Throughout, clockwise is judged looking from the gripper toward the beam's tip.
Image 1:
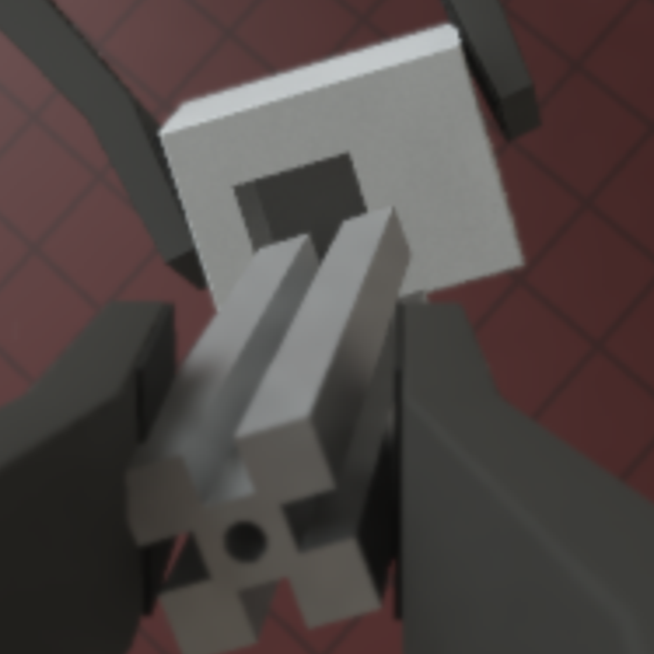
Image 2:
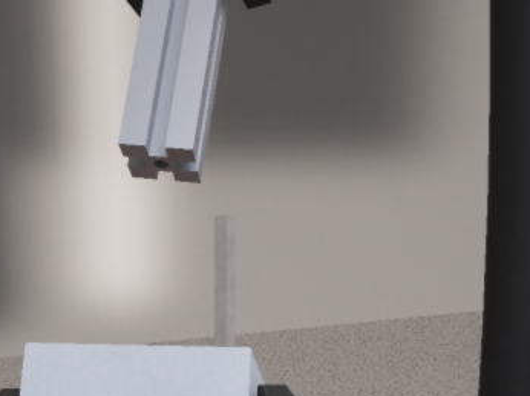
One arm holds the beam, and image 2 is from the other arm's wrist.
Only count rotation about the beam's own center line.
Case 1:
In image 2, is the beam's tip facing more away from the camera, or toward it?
toward

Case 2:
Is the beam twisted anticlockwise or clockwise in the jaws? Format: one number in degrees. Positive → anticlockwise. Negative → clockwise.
20
